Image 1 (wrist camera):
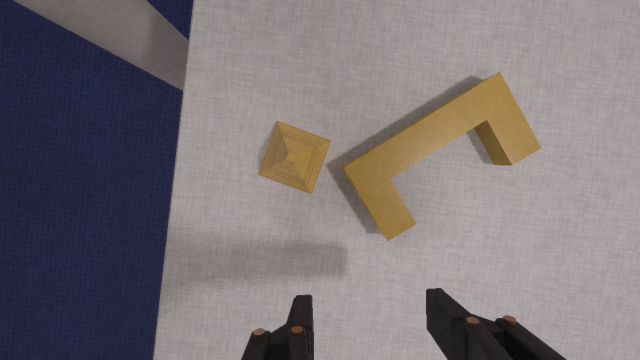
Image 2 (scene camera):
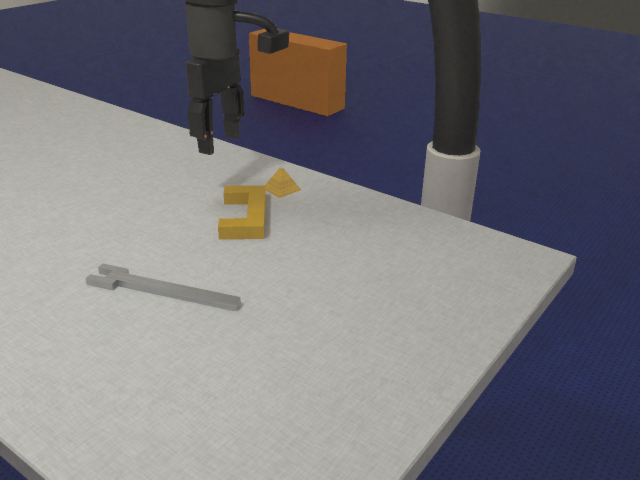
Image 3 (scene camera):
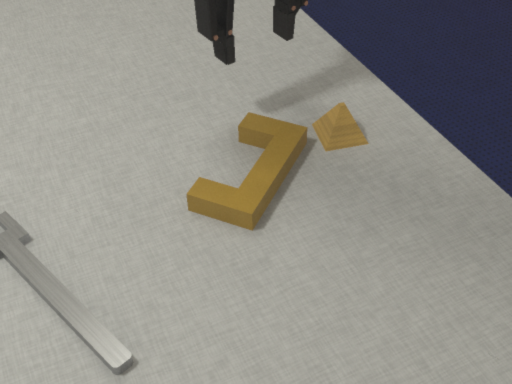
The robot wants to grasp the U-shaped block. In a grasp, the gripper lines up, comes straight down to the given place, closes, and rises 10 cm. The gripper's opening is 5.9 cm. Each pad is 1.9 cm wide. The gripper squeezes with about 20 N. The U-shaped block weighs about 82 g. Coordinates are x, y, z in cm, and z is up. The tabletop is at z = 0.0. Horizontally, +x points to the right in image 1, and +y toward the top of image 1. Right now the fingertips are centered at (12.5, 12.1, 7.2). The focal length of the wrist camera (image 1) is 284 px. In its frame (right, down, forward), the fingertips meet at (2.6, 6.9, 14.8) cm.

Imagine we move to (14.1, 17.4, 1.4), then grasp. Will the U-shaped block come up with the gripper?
Yes

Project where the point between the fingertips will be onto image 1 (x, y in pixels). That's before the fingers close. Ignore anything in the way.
(376, 195)

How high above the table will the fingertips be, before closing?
1.4 cm
